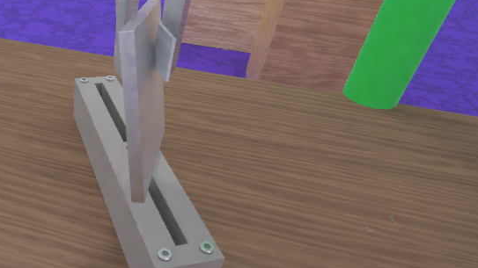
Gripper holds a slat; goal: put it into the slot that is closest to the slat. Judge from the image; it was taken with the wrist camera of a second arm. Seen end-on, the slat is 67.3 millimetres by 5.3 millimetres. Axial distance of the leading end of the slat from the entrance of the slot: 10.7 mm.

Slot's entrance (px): [153, 188]
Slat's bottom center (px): [150, 161]
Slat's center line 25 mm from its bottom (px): [148, 112]
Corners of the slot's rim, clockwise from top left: [126, 146], [136, 145], [188, 242], [175, 244]
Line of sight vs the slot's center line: 48°
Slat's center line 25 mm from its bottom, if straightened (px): [157, 117]
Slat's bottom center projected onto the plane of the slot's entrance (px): [147, 178]
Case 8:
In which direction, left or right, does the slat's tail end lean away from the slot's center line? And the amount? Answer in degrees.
Left, 11°
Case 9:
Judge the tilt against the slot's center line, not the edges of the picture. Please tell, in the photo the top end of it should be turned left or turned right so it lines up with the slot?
right
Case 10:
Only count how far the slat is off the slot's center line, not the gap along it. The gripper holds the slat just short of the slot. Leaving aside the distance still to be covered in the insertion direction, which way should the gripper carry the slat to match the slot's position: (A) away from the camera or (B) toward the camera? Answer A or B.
B
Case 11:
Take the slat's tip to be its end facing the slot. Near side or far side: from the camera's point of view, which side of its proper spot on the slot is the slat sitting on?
Far side
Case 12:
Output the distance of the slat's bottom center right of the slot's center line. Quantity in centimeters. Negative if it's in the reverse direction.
-0.3
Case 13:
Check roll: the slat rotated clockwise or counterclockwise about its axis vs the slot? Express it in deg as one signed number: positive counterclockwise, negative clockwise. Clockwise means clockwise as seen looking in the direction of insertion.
-29
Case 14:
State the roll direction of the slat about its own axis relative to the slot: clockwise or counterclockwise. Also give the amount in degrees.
Clockwise, 29°
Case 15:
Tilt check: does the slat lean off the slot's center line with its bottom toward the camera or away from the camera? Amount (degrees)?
Toward, 7°
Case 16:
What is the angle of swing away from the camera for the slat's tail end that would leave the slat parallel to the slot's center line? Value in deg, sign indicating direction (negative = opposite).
-7
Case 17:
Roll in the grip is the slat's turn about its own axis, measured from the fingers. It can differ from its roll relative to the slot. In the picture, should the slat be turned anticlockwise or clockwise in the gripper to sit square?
anticlockwise
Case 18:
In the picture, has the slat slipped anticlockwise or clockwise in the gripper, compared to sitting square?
clockwise
